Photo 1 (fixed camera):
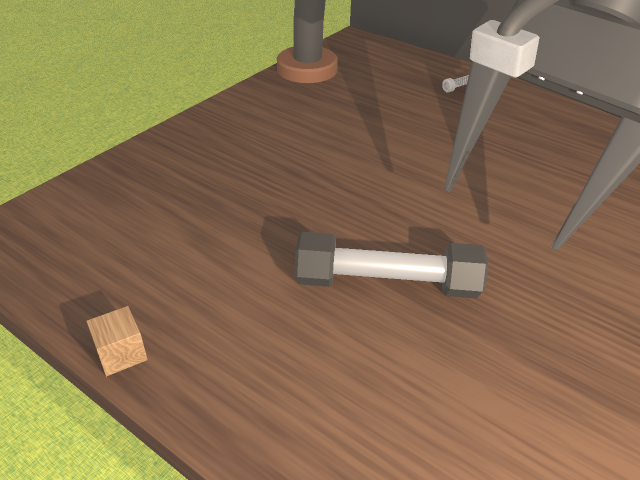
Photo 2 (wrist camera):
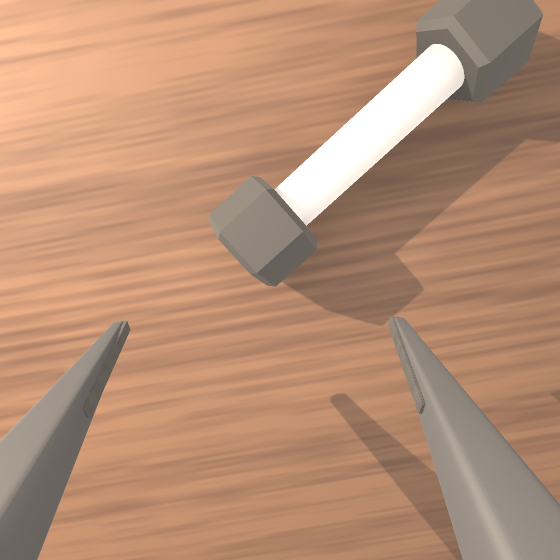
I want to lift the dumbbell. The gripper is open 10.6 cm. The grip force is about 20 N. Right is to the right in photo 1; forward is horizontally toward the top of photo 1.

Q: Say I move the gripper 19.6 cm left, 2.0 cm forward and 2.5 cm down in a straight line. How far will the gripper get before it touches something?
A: About 18.4 cm
